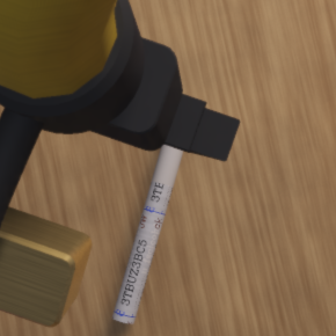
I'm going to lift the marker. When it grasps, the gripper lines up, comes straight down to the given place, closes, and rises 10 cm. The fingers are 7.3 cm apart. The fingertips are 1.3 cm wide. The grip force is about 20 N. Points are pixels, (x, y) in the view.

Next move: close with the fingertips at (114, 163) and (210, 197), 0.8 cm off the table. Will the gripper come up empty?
No
